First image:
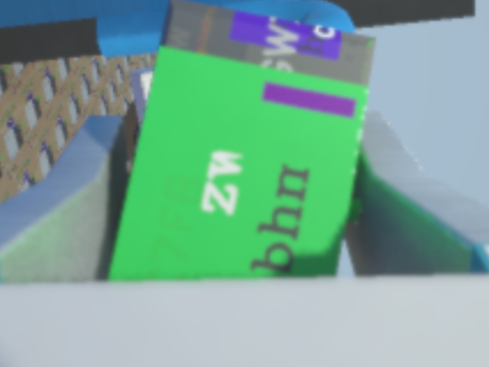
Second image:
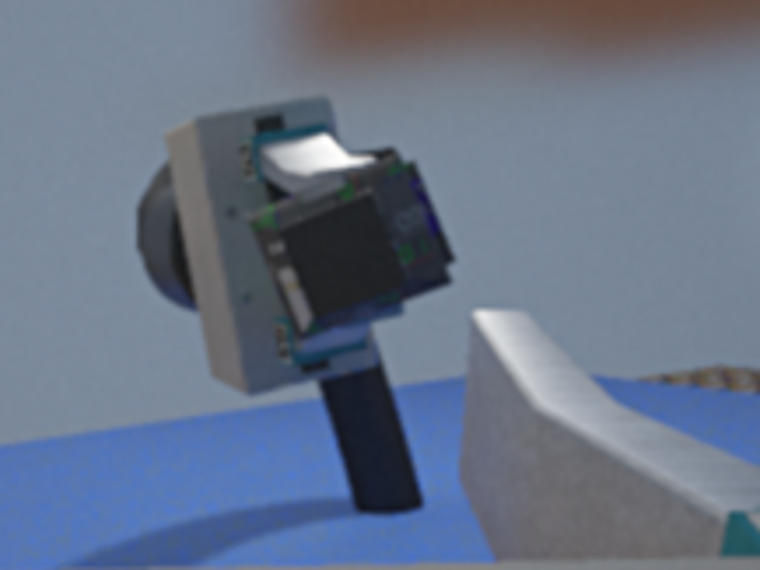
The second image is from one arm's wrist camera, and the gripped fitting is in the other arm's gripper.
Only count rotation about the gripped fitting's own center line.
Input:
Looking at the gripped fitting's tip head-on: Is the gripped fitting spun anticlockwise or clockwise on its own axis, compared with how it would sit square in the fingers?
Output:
Anticlockwise

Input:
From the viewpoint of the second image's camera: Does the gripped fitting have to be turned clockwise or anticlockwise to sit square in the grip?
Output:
Clockwise
